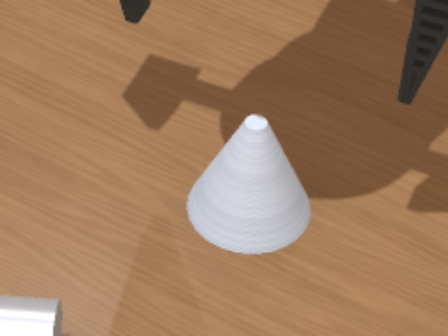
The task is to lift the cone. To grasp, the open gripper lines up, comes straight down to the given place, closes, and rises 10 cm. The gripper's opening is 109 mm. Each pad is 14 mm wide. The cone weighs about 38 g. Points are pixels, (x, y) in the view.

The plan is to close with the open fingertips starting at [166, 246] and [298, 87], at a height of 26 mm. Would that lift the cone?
Yes.
